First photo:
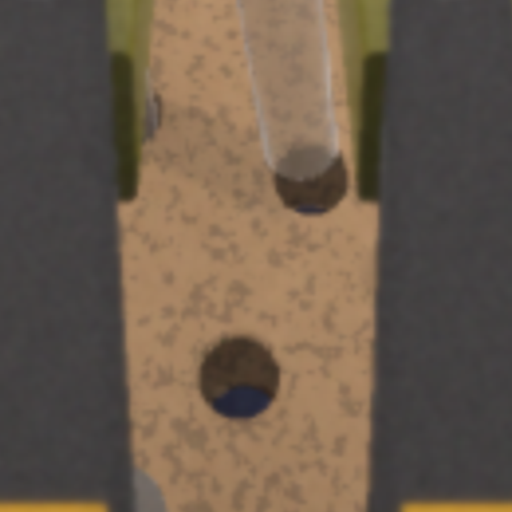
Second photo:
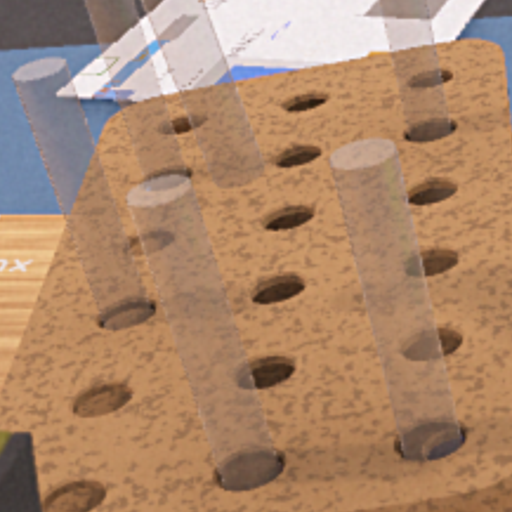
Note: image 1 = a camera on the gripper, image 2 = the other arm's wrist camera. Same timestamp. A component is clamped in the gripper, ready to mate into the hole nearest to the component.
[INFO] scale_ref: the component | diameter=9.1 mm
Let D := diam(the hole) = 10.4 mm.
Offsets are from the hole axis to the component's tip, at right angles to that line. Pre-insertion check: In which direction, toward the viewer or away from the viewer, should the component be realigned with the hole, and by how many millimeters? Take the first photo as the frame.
Away from the viewer, 7 mm

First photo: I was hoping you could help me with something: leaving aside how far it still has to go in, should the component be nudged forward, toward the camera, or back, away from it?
back

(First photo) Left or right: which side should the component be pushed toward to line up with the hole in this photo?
right

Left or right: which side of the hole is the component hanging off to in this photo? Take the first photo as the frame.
left

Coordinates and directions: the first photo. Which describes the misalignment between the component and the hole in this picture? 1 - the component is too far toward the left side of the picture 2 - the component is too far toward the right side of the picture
1

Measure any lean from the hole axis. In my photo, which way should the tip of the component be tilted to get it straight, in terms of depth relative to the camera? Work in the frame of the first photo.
Away from the camera

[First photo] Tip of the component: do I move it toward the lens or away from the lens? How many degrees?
Away from the lens, 4°

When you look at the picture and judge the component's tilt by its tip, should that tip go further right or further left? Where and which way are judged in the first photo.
The tip should go further left.
